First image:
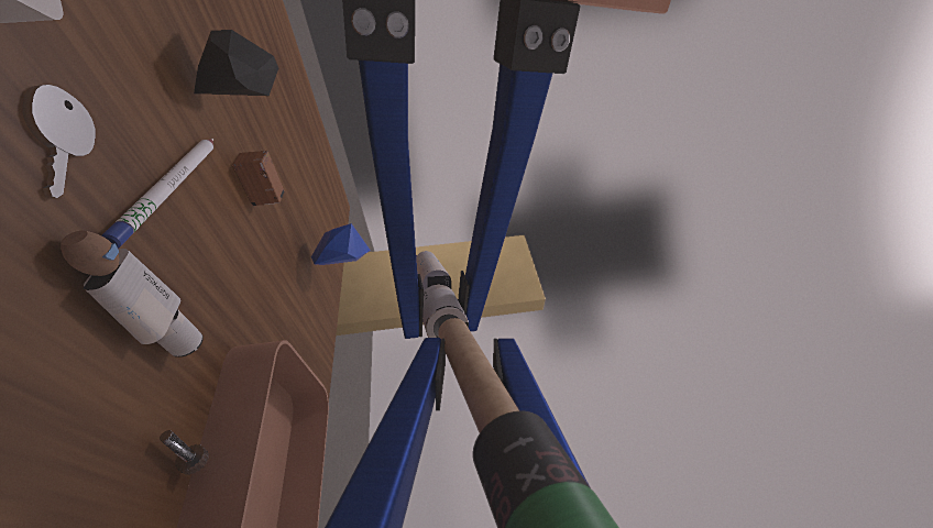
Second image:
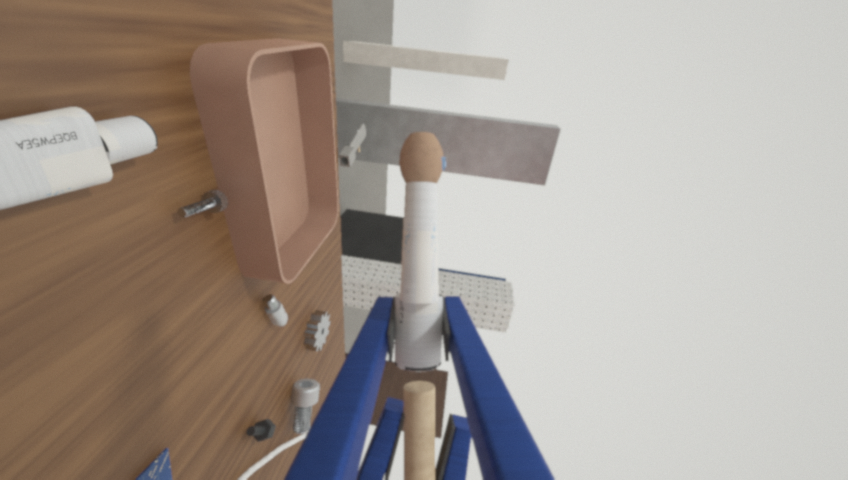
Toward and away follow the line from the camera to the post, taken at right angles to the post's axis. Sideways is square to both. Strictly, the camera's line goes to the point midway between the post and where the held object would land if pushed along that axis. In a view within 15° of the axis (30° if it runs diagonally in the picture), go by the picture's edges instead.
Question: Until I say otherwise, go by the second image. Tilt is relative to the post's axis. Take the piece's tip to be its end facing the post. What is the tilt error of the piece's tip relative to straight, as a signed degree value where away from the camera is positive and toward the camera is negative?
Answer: +3°
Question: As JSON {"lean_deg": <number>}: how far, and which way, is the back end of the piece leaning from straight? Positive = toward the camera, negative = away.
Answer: {"lean_deg": 3}
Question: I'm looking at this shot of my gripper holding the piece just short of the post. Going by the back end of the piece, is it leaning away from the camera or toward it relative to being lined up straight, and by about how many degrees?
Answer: Toward the camera, 3°
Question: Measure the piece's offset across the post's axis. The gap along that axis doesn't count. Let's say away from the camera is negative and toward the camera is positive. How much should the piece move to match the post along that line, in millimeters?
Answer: +1.6 mm
